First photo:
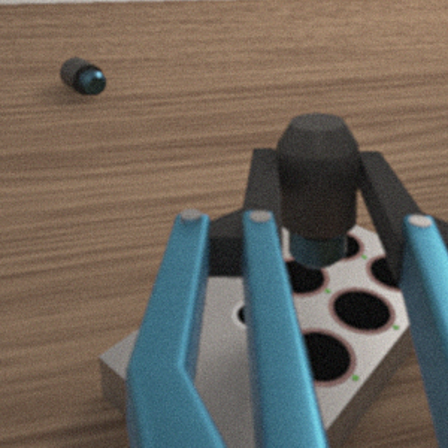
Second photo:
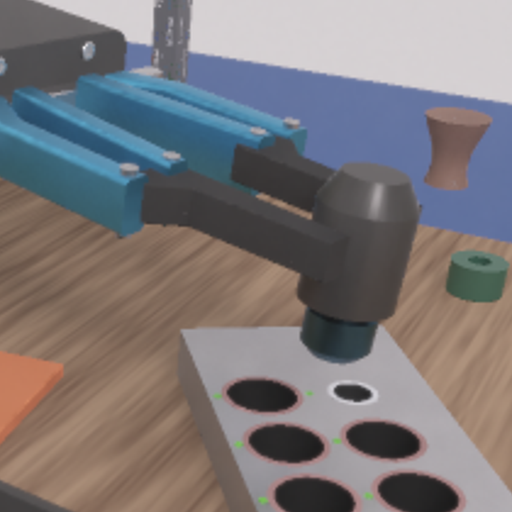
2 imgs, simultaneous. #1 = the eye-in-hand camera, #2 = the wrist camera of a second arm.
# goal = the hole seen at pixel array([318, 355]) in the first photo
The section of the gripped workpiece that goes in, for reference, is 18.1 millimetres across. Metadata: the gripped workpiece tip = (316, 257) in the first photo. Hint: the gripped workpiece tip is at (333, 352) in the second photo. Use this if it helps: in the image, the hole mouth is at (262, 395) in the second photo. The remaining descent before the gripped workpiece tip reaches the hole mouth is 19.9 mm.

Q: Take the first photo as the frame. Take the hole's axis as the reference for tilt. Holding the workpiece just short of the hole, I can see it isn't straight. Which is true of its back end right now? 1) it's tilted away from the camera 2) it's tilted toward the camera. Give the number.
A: 1

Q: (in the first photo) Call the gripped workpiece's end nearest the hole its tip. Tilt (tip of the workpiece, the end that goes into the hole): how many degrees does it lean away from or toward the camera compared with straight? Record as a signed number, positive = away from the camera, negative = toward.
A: -2.8°

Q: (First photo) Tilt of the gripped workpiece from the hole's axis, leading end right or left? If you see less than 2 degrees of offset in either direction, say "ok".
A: Right

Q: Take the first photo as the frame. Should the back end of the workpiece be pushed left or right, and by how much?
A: Right, 3.4°

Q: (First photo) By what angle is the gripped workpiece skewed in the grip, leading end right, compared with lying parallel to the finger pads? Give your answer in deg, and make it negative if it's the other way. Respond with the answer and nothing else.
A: 2.9

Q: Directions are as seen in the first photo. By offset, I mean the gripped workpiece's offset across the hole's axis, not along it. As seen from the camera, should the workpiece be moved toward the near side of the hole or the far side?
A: near

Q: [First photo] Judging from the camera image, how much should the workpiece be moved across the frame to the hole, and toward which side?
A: 2.8 mm toward the right

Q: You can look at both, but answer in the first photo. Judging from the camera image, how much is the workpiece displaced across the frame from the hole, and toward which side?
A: 2.8 mm toward the left
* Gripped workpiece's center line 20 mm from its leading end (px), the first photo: (317, 200)
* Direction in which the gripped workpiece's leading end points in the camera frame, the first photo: [0.03, 0.96, 0.27]
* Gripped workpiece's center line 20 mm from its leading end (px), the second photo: (351, 277)
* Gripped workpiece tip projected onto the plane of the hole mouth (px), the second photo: (322, 421)
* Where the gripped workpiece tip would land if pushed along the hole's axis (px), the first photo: (313, 308)

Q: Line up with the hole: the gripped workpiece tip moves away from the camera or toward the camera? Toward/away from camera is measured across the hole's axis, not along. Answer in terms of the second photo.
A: Away

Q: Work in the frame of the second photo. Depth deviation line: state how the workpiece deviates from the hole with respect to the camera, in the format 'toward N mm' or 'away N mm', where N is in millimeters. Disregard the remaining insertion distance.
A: toward 10.5 mm

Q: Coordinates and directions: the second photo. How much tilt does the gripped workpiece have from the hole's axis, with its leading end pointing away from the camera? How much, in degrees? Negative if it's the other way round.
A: -0.8
